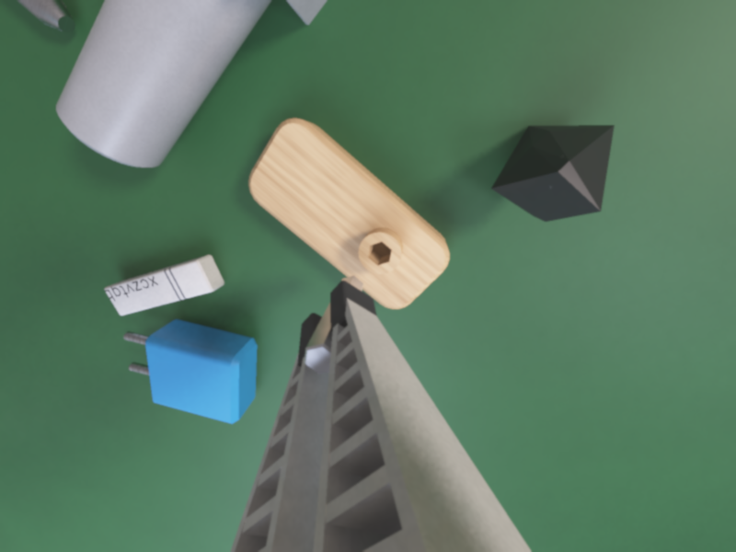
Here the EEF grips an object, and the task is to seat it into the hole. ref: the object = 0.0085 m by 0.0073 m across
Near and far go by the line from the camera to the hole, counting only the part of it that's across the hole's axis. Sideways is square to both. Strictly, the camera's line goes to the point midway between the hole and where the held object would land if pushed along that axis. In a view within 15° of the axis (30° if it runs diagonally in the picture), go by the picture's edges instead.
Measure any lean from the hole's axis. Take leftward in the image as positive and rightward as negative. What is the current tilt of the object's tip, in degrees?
2.5°

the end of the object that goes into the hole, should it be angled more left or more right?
right

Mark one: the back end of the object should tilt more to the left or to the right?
left

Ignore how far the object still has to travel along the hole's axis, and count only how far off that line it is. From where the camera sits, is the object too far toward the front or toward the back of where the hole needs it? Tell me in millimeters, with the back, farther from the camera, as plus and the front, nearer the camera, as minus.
+13.3 mm

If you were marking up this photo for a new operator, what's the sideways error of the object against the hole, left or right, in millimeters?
Left, 3.5 mm

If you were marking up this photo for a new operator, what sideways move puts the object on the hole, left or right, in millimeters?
Right, 3.5 mm

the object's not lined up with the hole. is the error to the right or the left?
to the left
